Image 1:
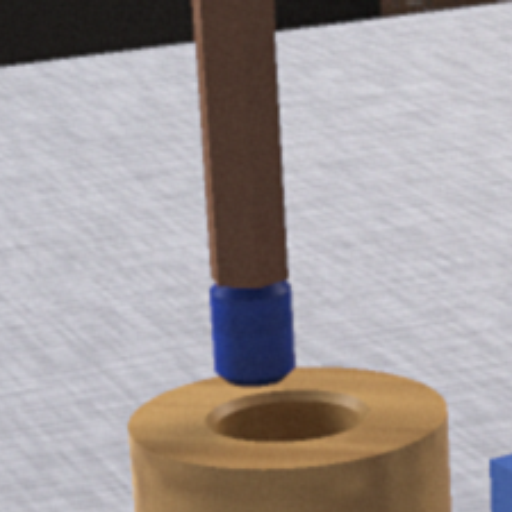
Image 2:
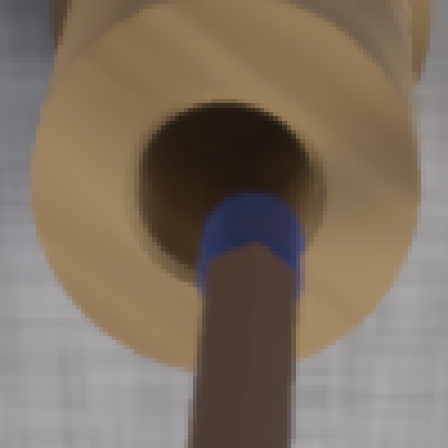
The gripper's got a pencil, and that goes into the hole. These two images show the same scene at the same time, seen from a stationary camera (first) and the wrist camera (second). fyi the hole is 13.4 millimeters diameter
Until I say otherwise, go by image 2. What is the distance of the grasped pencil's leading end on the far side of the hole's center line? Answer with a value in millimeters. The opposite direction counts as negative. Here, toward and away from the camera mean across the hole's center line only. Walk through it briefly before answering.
Image 2: leading end at [253, 236], hole at [224, 194]
Image 1: leading end at [255, 378], hole at [287, 415]
Let g be the gap along the axis, d the offset away from image 2's camera, and s the offset to the right in image 2
s ≈ 2.4 mm
In image 2 it looks 2.7 mm out along the axis: 0.39 g + 0.92 d - 0.02 s = 2.7
In image 1 it looks 3.5 mm out along the axis: 0.95 g + 0.3 d - 0.08 s = 3.5
Solving: g = 3.4 mm, d = 1.5 mm
=> 1.5

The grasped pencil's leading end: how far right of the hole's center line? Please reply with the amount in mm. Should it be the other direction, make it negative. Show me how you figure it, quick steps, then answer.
Leading end at [253, 236], hole at [224, 194]
Gap along the axis ≈ 3.4 mm
Pushed straight in, it lands at [255, 217]
Its miss has a component of 32.0 px right
Scale that way ≈ 13.47 px/mm
Offset = 32.0 / 13.47 = 2.4 mm
=> 2.4

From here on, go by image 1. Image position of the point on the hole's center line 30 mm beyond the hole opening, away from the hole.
[267, 83]

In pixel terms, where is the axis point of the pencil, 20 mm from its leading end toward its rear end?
[242, 158]

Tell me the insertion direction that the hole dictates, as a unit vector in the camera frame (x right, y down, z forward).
[0.05, 0.92, 0.40]

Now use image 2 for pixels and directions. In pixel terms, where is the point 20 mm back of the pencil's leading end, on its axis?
[244, 360]

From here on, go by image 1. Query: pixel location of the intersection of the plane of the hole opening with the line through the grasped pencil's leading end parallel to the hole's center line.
[258, 414]
